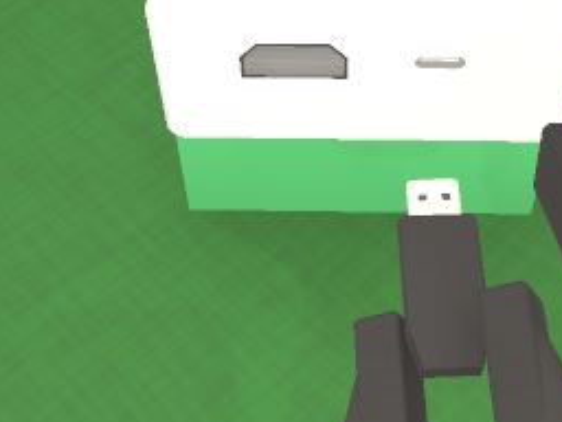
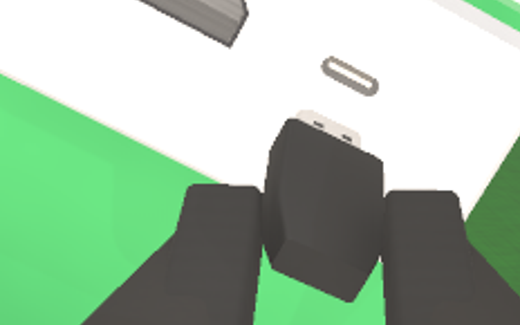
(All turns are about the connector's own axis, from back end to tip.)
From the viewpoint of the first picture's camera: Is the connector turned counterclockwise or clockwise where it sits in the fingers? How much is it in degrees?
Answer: 26° clockwise

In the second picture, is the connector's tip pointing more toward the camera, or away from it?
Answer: Away

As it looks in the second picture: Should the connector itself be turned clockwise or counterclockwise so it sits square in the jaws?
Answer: Counterclockwise

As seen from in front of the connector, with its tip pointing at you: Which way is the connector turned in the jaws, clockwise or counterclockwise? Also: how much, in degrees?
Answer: 26° counterclockwise
